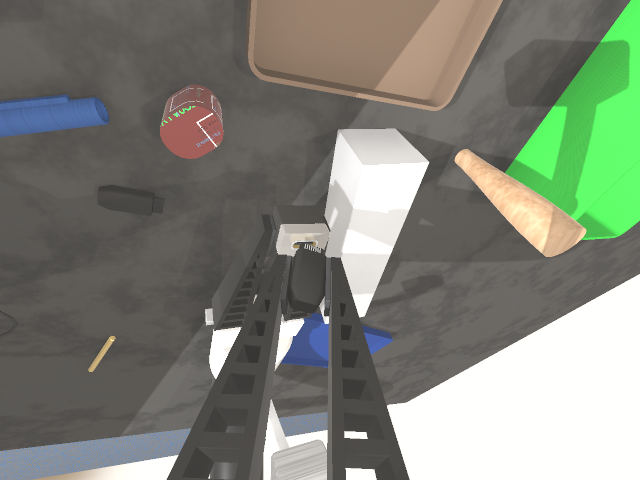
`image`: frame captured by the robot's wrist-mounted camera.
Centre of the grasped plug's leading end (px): [311, 248]
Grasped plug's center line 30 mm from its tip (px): [305, 296]
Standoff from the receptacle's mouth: 8.1 mm
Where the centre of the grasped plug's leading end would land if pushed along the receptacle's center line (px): [307, 237]
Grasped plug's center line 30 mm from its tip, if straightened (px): [331, 297]
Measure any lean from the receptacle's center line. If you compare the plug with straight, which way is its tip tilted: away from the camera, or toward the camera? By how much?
Away from the camera, 11 degrees
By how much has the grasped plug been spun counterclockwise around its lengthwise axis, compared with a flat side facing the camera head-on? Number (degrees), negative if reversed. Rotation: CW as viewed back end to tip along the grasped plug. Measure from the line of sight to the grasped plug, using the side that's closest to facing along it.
-11
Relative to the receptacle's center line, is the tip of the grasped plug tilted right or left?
Right
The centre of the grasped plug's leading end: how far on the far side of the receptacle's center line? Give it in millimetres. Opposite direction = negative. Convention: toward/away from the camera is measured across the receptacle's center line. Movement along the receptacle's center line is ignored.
-5.0
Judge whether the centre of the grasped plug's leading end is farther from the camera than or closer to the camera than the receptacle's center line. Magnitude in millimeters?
Closer, 5.0 mm
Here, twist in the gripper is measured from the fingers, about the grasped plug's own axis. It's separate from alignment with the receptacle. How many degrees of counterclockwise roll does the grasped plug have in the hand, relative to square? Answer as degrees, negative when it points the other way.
-16
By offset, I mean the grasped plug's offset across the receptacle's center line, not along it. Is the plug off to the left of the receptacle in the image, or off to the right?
It's off to the right.
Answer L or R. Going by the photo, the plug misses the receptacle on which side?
R
